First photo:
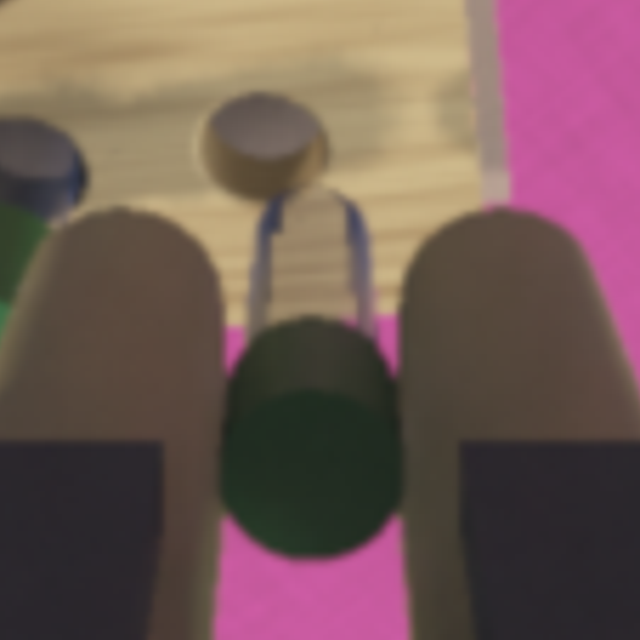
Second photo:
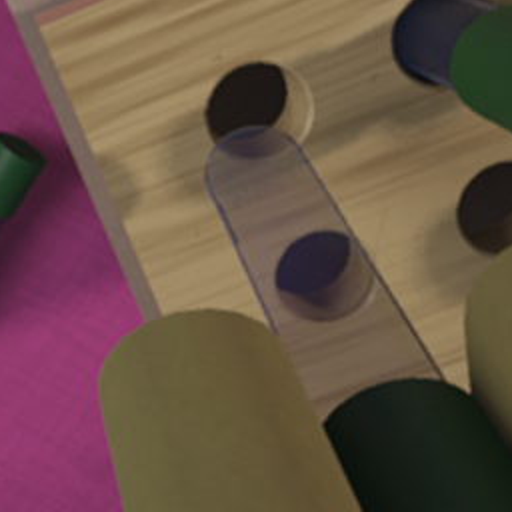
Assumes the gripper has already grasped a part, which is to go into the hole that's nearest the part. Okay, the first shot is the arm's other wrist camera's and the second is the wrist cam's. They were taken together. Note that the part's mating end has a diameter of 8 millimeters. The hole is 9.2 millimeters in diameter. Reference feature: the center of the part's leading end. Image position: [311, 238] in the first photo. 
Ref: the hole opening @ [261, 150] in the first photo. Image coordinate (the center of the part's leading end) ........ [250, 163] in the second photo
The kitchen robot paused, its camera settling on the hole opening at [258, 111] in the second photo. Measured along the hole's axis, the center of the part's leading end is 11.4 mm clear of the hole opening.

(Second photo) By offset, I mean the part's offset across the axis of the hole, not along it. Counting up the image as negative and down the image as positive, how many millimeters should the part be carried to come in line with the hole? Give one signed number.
-1 mm
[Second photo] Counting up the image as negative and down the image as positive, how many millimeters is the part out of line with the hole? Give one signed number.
+1 mm
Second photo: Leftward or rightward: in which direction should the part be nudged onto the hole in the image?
Rightward
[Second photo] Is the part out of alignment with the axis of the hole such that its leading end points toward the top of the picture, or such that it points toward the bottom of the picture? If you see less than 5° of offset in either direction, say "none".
up
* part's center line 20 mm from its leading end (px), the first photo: [311, 343]
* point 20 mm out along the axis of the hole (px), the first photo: [245, 315]
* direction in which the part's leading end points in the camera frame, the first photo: [0.00, -0.38, 0.92]
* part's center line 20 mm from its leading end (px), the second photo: [343, 336]
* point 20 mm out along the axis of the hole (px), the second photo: [336, 182]
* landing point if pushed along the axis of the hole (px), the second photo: [216, 125]
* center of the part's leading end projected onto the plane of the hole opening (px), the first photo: [316, 148]
